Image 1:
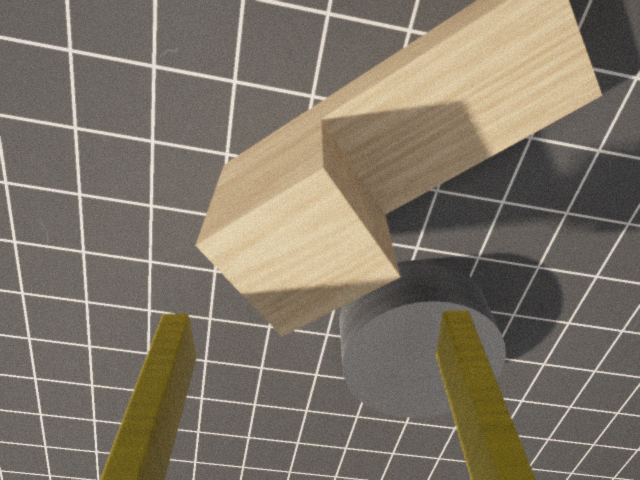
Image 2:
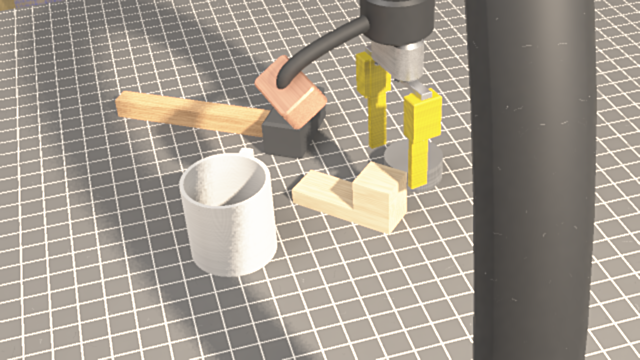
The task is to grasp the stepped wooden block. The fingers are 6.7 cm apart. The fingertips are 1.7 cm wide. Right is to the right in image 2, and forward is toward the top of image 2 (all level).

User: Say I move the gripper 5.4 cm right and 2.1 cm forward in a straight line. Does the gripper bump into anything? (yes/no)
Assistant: no
